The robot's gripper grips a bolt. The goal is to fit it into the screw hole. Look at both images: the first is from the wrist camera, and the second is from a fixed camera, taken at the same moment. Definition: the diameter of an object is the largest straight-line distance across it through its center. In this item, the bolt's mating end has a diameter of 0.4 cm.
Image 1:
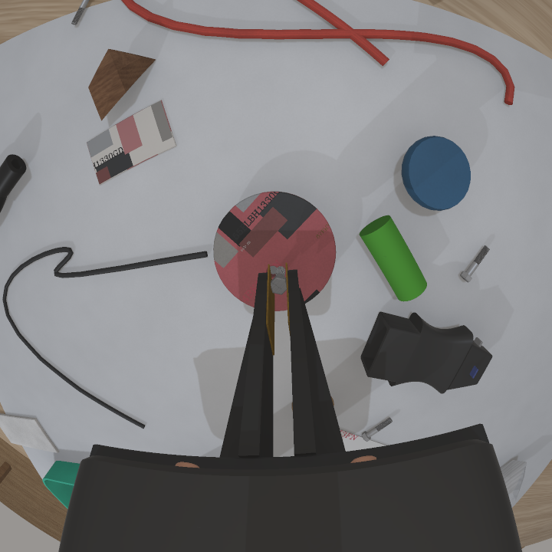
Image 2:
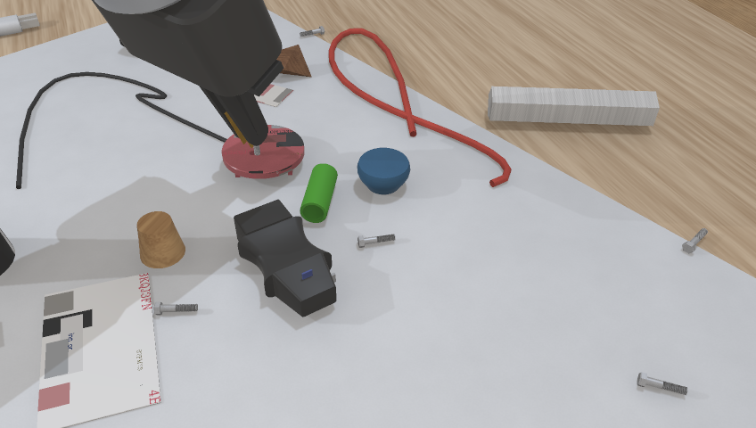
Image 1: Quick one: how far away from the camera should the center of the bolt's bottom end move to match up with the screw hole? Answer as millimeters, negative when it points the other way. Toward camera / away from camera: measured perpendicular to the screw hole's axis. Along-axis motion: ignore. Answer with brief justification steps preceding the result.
Image 1: tip at [280, 270], screw hole at [272, 271]
Image 2: tip at [257, 153], screw hole at [253, 152]
Let g be the gap along the axis, d the offset away from image 1's camera, and s the offset to the right in image 1
s ≈ 3.4 mm
In image 1 it looks -1.2 mm out along the axis: 0.29 g + 0.96 d - 0.04 s = -1.2
In image 2 it looks -1.2 mm out along the axis: 0.81 g - 0.26 d - 0.53 s = -1.2
Solving: g = 0.4 mm, d = -1.2 mm
So: 1.2
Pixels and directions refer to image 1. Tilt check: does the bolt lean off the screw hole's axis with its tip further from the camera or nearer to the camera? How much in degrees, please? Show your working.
Tip at [280, 270]
20 mm back along its center line: [279, 285]
If it were straight, that would be at [279, 285]
The difference has a component of 0.0 px further from the camera
At about 2.52 px/mm, that's 0.0 / 2.52 = 0.0 mm
Its rear end leans asin(0.0 / 20) = 0° that way
So: 0°
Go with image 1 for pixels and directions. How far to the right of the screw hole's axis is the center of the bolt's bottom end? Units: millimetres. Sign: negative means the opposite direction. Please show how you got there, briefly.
Tip at [280, 270], screw hole at [272, 271]
Gap along the axis ≈ 0.4 mm
Pushed straight in, it lands at [280, 270]
Its miss has a component of 7.7 px to the right
Scale that way ≈ 2.28 px/mm
Offset = 7.7 / 2.28 = 3.4 mm
So: 3.4
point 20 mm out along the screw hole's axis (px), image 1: [269, 286]
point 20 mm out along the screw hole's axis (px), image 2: [249, 126]
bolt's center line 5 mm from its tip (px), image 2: [256, 147]
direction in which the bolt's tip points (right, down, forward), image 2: [-0.01, 0.74, 0.67]
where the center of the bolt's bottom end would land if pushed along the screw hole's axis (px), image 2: [257, 154]
